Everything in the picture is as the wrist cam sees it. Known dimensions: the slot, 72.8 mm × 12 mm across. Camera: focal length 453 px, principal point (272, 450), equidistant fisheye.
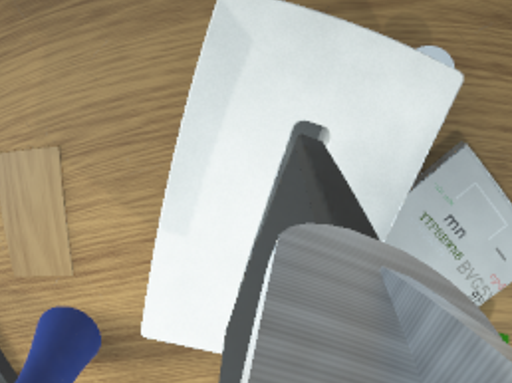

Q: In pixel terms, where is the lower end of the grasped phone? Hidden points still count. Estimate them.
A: (268, 245)
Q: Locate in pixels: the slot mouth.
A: (279, 221)
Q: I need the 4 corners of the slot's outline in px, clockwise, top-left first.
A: (297, 117), (334, 130), (265, 310), (235, 302)
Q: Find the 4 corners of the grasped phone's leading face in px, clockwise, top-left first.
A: (298, 132), (324, 142), (245, 338), (224, 333)
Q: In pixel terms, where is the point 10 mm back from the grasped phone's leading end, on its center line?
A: (268, 259)
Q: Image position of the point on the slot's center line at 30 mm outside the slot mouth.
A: (281, 257)
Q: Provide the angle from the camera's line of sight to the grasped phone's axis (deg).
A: 23
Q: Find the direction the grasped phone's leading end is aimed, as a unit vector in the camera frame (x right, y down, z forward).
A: [-0.01, -0.75, 0.66]
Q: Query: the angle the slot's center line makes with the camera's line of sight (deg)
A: 21
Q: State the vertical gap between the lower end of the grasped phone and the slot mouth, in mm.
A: 27
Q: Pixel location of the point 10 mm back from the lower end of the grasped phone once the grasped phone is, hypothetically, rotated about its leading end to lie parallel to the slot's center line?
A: (268, 259)
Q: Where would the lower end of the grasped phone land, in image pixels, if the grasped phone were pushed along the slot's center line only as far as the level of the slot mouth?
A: (268, 214)
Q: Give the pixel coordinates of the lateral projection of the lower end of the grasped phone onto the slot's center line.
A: (281, 253)
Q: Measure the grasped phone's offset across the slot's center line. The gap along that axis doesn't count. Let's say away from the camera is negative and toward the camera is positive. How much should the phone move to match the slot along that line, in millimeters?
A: -3 mm
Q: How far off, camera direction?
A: 3 mm too close to the camera.
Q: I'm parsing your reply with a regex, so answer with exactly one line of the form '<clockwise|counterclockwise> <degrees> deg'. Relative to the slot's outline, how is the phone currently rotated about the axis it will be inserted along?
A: clockwise 2 deg
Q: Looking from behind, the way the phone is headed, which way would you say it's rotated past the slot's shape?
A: Clockwise.
